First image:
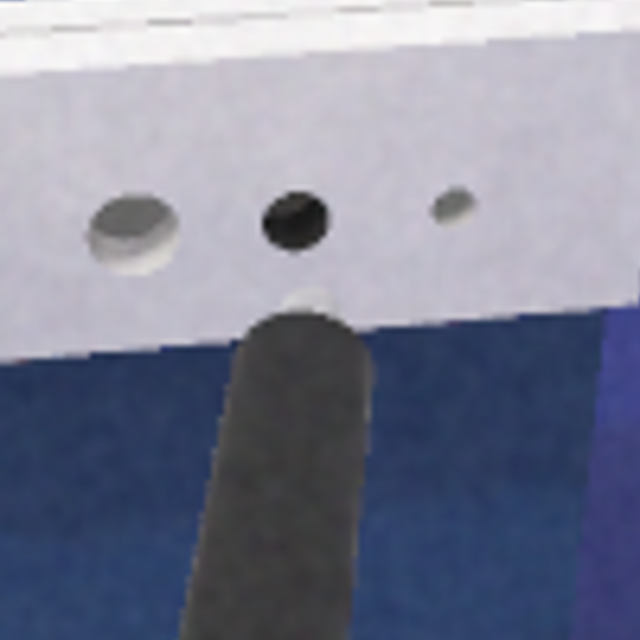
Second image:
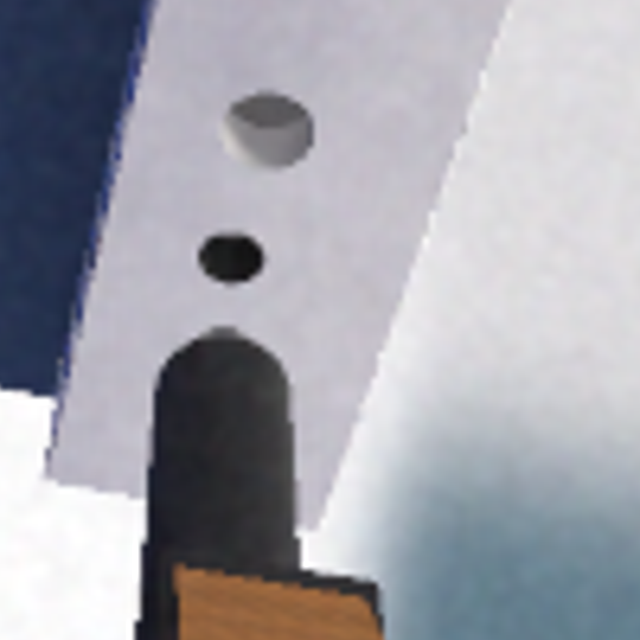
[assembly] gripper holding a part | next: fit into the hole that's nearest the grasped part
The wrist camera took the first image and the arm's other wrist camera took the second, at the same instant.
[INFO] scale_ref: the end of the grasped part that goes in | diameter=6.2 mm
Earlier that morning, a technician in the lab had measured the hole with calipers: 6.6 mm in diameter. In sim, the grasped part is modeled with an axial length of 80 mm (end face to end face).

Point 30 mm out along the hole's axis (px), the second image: (218, 464)
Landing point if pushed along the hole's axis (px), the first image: (282, 227)
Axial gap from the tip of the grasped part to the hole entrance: 16 mm
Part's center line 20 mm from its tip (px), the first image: (292, 445)

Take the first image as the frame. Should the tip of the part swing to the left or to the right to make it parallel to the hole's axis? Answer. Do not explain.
Left

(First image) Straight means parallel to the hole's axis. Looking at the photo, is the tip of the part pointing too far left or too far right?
It's pointing too far right.
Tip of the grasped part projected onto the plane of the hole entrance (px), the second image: (230, 247)
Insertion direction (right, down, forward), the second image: [0.03, -0.62, 0.78]
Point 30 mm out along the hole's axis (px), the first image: (355, 391)
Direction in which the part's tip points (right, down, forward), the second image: [-0.01, -0.40, 0.92]
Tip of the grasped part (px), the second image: (223, 352)
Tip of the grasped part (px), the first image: (311, 314)
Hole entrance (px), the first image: (296, 222)
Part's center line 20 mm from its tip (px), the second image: (222, 456)
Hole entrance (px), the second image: (231, 258)

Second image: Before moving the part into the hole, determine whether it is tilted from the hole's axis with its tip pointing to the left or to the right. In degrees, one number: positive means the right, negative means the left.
-1.3

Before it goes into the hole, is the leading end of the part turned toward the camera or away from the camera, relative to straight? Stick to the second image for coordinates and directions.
away
